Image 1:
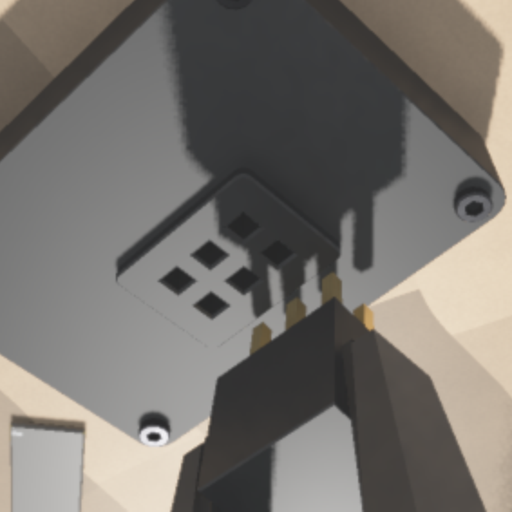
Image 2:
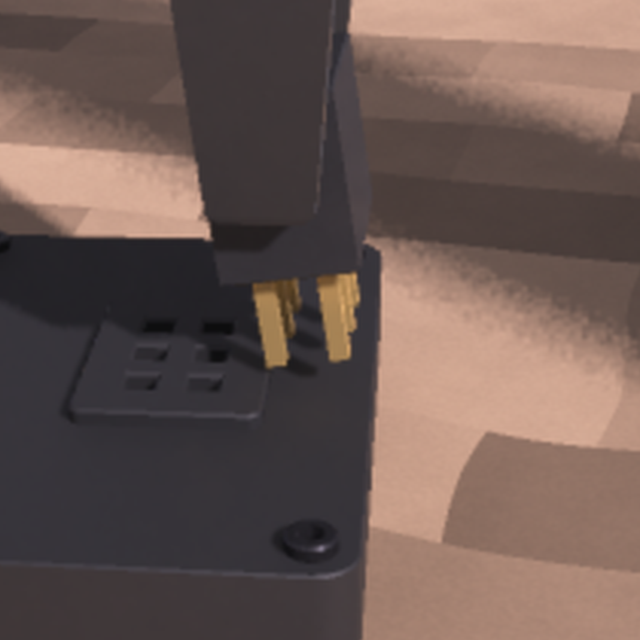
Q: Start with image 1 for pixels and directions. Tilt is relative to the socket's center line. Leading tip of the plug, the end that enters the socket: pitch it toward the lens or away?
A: Toward the lens
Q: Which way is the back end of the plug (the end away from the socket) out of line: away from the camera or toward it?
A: Toward it
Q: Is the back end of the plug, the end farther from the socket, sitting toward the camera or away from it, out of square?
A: Toward the camera
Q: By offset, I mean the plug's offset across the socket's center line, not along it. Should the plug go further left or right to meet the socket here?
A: left
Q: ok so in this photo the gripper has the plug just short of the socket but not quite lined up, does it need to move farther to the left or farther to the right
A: farther to the left
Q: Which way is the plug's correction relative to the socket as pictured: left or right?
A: Left
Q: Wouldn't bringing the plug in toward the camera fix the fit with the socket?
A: Yes
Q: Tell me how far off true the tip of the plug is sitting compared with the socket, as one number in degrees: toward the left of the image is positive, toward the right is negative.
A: -5°
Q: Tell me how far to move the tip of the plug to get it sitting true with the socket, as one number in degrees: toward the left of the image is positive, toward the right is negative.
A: 5°
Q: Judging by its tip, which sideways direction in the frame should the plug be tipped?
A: Left
